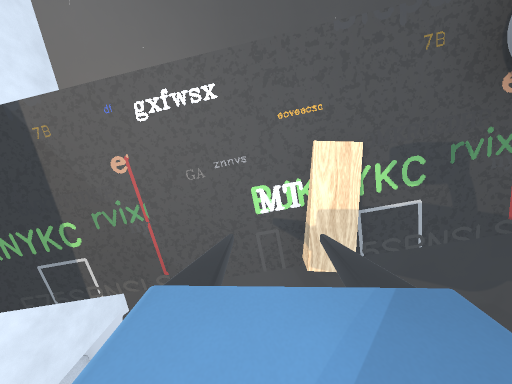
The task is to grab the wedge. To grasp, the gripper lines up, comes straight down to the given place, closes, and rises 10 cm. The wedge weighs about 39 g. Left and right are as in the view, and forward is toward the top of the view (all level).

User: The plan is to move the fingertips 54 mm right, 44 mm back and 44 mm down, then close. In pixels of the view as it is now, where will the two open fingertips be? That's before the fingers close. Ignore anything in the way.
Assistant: (294, 257) and (358, 258)

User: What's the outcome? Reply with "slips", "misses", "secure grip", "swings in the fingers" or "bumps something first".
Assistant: secure grip
